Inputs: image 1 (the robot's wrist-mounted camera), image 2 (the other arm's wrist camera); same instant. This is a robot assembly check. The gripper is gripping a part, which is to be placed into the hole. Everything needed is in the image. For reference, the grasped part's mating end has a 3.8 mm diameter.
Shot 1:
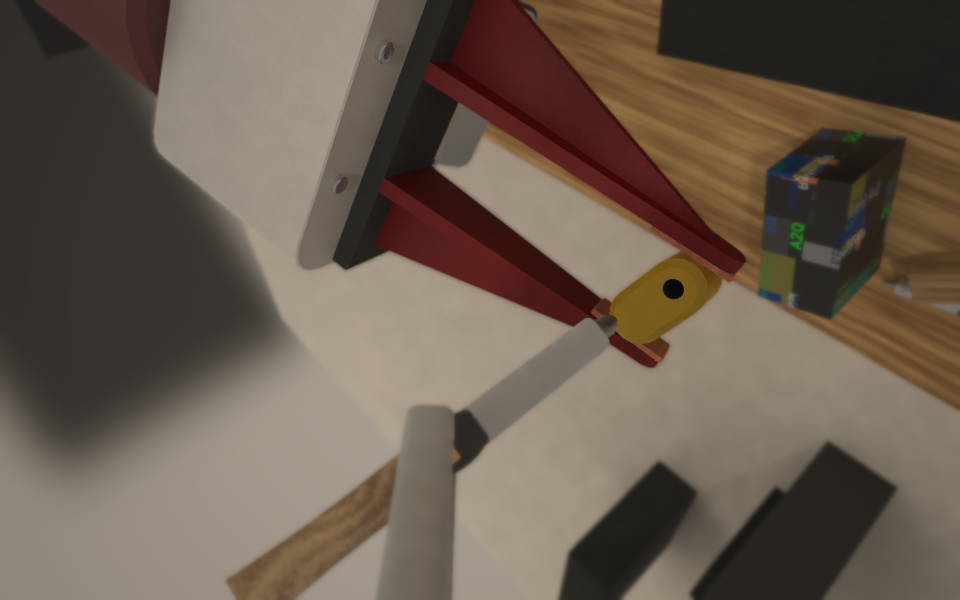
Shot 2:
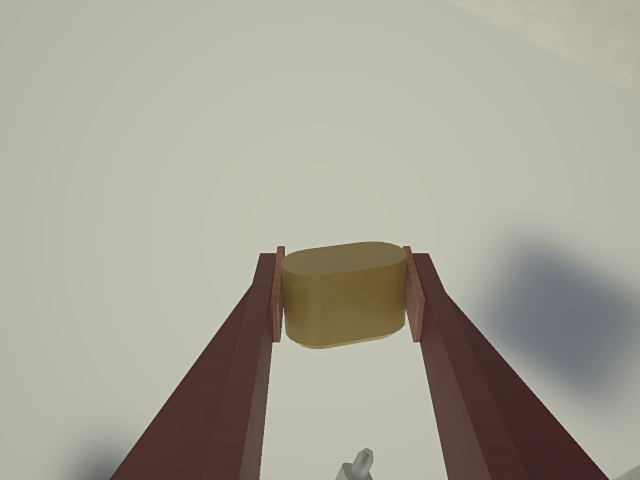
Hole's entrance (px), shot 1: (673, 289)
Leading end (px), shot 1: (613, 320)
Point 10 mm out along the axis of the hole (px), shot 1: (659, 299)
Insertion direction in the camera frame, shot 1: [0.55, -0.22, 0.80]
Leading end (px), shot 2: (368, 451)
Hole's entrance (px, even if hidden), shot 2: (372, 327)
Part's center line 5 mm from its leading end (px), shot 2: (359, 469)
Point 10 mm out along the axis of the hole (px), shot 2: (372, 370)
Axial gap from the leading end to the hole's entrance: 28.8 mm
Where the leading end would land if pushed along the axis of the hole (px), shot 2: (367, 333)
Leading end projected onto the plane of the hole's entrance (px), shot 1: (661, 287)
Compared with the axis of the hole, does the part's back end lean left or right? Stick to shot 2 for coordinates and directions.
Left
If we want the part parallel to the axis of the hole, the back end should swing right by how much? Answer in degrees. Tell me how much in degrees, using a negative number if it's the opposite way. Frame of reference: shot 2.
23
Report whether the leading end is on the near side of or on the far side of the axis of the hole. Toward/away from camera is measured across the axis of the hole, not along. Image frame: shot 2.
Near side
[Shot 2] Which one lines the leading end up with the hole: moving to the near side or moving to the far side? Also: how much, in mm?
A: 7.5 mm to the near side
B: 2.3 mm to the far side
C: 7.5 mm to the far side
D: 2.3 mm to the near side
B
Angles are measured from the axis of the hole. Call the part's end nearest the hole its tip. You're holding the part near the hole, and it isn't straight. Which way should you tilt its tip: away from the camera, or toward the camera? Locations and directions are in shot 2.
toward
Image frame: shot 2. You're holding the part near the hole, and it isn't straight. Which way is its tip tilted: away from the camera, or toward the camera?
away
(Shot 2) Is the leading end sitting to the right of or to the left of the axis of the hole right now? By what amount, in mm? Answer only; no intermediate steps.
1.0 mm left
